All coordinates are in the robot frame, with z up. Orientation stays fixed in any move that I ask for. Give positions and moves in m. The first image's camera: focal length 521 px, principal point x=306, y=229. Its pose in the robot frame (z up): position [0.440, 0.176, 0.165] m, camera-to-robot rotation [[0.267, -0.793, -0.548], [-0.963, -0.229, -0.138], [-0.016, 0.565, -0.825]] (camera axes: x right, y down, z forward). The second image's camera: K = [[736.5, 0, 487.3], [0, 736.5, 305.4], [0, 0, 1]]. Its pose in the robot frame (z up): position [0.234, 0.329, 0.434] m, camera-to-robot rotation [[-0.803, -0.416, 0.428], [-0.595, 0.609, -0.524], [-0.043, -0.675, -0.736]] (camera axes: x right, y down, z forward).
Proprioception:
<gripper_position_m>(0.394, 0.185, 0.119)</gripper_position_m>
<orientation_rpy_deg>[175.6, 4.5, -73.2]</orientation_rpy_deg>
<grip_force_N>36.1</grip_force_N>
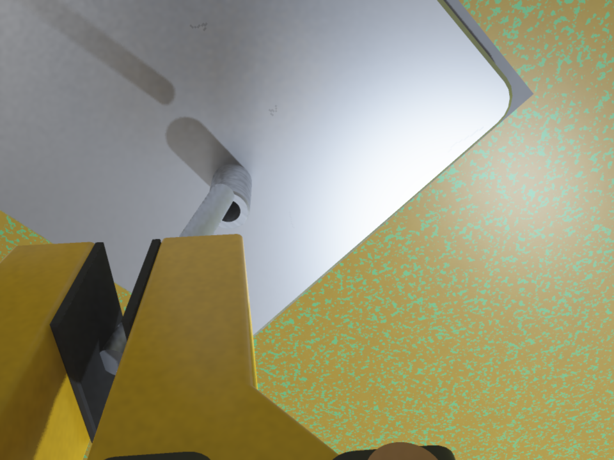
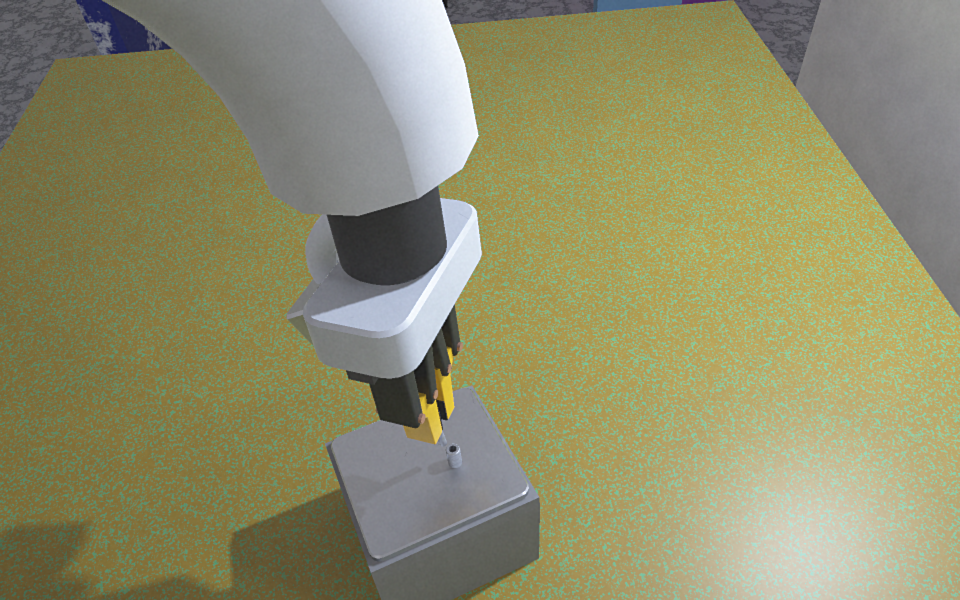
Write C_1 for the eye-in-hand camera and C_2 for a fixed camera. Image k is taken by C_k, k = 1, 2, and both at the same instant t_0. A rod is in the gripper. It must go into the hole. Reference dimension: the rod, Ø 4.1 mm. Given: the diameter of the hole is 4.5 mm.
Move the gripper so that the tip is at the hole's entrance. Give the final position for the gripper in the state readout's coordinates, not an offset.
(0.389, 0.184, 0.116)
